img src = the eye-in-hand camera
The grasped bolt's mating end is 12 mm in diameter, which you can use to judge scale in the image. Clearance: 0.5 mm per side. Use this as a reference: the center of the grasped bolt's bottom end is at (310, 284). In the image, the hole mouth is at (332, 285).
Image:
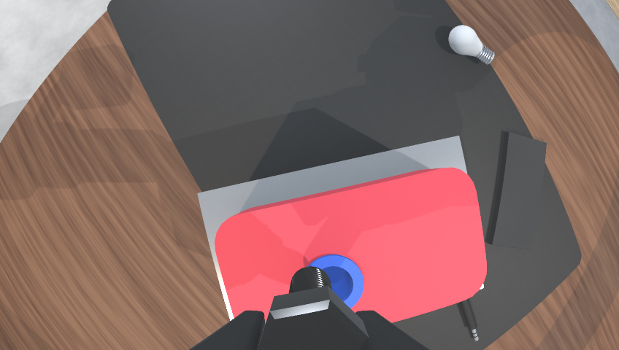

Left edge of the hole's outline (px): (312, 288)
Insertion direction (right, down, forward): [0.00, 0.01, 1.00]
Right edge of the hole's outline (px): (353, 283)
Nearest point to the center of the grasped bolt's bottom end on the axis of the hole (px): (334, 293)
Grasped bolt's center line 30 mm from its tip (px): (310, 328)
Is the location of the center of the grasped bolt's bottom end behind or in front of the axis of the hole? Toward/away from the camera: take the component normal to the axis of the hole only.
In front
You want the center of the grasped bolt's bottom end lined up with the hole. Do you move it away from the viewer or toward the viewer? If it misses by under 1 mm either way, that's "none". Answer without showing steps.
Away
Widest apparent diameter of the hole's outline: 41 px
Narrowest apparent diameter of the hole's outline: 38 px
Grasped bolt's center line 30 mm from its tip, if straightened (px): (310, 327)
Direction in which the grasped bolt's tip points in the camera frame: [0.00, 0.01, 1.00]
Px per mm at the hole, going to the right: 3.1
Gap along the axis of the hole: 7.6 mm
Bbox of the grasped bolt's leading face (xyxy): [291, 266, 329, 302]
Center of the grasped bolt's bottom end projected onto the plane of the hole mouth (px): (310, 277)
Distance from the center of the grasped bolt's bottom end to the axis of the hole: 7.7 mm
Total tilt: 0°
